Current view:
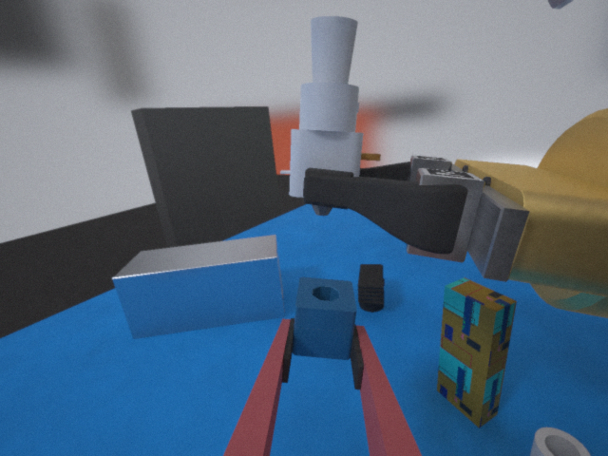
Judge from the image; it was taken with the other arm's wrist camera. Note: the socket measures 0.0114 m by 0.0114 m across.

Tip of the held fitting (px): (321, 214)
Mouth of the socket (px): (325, 292)
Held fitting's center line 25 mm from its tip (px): (325, 158)
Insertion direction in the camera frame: [-0.07, 0.94, 0.33]
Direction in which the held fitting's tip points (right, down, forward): [-0.05, 0.96, 0.29]
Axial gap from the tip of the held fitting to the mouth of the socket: 30.1 mm
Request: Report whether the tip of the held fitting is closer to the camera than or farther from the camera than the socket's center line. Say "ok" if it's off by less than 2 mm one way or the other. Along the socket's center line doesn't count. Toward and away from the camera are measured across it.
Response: Farther
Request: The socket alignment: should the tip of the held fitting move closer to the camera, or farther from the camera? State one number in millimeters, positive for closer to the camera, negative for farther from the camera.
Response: 17.2
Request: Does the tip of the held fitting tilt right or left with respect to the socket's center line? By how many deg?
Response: 1° right
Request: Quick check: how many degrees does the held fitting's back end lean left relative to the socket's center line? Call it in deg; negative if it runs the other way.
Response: 1
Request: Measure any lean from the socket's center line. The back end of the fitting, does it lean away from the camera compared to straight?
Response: Yes
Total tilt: 3°
